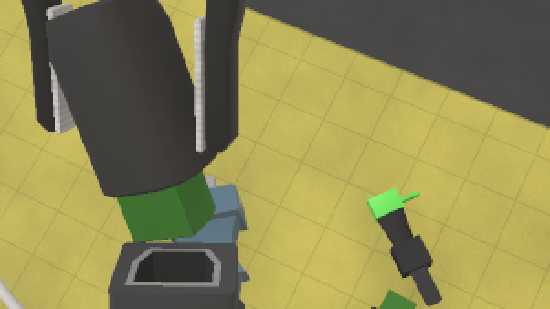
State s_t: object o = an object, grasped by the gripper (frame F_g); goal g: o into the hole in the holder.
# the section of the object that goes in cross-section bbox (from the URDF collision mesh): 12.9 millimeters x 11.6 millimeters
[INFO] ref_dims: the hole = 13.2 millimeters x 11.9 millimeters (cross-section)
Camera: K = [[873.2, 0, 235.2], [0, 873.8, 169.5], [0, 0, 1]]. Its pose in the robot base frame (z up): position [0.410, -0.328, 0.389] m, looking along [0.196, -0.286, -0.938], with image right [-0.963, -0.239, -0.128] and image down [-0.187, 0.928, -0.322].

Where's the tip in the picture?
(180, 225)
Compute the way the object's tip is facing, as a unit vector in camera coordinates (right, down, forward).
[0.32, 0.91, 0.27]
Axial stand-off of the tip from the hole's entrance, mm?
5.3 mm
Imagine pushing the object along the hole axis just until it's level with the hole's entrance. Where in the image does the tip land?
(180, 252)
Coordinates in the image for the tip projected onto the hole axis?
(175, 238)
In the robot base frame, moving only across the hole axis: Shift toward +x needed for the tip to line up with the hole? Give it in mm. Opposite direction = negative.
-0.9
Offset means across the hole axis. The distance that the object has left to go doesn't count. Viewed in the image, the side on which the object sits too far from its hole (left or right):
Right
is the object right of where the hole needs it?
yes
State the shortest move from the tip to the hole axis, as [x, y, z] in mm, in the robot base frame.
[-0.9, 3.5, 4.4]
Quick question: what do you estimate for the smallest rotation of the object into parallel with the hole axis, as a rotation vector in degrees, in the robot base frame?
[1, -12, -15]
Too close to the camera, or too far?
Too far.
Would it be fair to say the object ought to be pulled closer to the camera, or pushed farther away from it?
pulled
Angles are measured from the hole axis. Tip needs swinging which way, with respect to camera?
Away from the camera.
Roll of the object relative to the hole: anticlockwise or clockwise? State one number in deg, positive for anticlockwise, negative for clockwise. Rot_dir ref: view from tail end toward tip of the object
-26
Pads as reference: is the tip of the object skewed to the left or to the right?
right
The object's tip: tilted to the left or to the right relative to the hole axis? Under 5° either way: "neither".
right
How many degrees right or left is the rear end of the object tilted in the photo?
18° left.
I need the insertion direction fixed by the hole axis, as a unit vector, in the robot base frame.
[-0.11, 0.77, -0.63]
